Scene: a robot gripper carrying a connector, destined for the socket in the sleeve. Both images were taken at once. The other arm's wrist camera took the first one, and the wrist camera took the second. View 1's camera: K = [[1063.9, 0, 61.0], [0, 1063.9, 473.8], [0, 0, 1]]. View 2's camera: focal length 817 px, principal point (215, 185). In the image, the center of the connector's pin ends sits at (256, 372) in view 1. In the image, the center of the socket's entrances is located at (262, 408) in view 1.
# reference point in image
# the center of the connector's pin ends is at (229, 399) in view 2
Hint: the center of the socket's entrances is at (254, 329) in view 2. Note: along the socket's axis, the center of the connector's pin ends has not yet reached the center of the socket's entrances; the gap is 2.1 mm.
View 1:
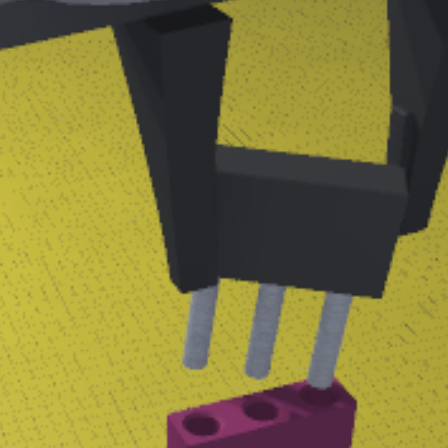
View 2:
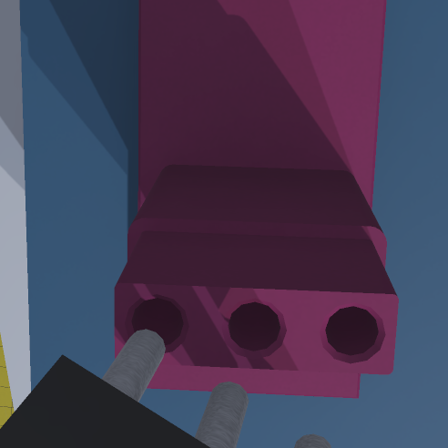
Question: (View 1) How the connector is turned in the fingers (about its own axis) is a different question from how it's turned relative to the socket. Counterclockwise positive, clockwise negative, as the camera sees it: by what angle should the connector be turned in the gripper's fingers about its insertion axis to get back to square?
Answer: 28.9°
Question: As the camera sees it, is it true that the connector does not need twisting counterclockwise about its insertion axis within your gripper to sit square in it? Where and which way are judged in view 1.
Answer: No
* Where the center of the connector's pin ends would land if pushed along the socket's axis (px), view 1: (255, 381)
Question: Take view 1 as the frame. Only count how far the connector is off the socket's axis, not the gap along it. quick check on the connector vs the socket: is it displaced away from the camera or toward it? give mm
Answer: away from the camera, 8.7 mm
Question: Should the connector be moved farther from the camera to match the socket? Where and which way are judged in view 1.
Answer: No
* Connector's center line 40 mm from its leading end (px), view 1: (294, 172)
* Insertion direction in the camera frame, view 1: [0.06, 0.77, 0.64]
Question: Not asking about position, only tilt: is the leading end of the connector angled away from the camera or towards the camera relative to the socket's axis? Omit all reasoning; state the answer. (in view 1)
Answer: Towards
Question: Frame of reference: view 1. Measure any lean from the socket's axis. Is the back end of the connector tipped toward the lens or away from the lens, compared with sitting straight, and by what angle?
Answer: Away from the lens, 3.3°
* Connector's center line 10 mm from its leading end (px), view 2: (215, 441)
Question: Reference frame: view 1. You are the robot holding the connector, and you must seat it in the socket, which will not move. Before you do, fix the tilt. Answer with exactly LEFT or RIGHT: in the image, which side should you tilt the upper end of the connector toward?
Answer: LEFT
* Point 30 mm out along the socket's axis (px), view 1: (272, 266)
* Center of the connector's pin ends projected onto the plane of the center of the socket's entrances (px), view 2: (230, 391)
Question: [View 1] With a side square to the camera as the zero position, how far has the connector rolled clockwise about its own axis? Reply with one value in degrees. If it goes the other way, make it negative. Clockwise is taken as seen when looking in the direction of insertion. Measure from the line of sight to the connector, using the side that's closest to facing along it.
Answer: -2.6
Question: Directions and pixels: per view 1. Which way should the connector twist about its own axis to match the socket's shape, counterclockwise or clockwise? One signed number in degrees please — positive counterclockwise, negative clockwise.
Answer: 29.0
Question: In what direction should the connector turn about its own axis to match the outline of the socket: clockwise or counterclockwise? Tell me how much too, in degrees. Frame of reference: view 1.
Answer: Counterclockwise, 29.0°
